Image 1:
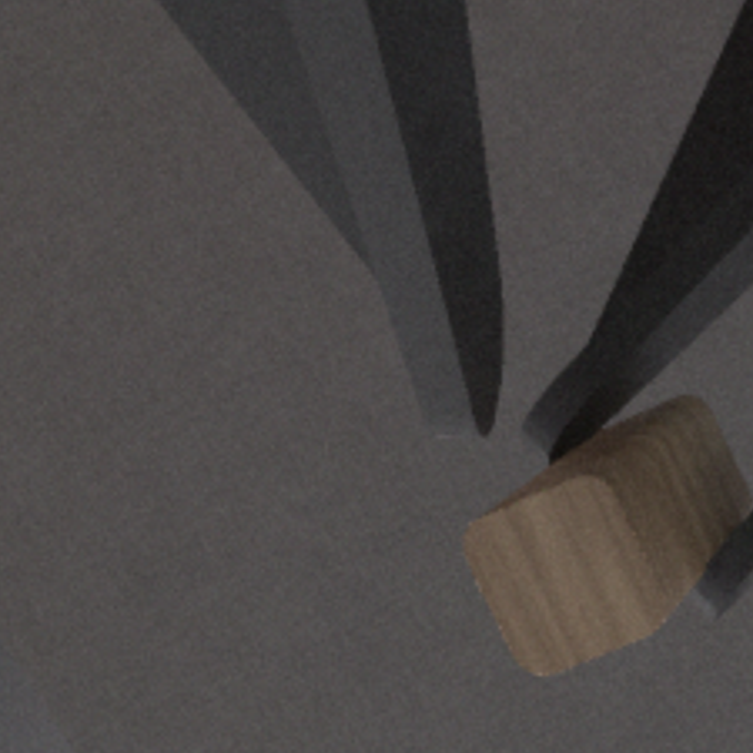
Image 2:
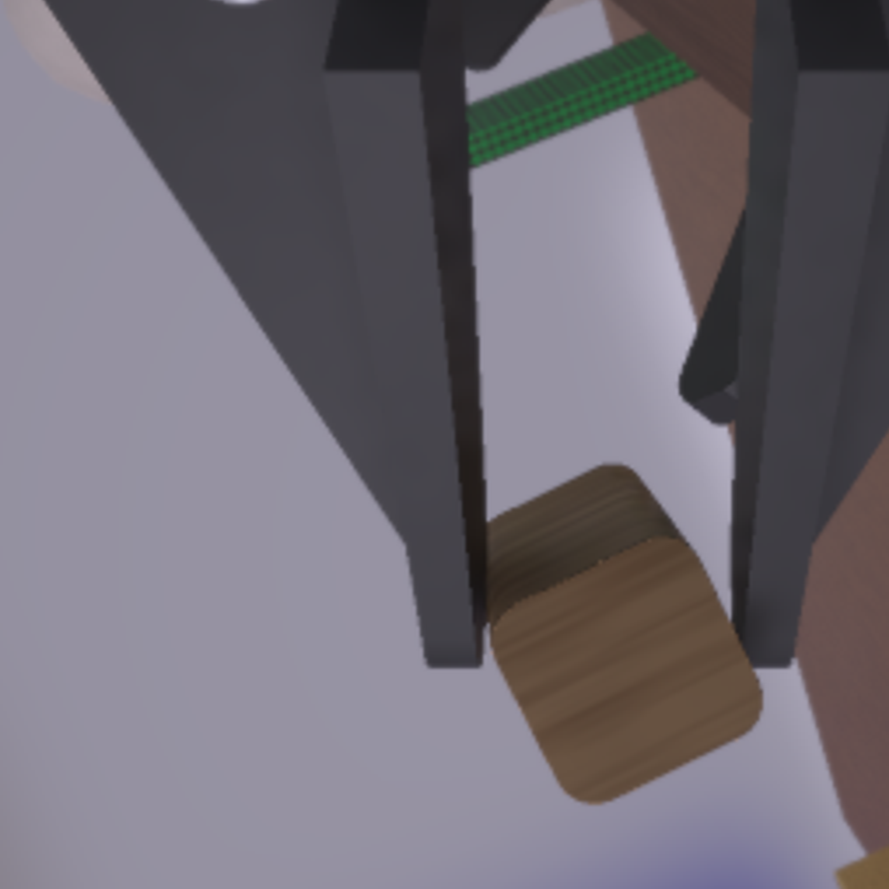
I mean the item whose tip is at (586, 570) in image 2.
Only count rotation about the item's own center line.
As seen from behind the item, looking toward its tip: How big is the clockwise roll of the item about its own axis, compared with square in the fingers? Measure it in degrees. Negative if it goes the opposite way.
-26
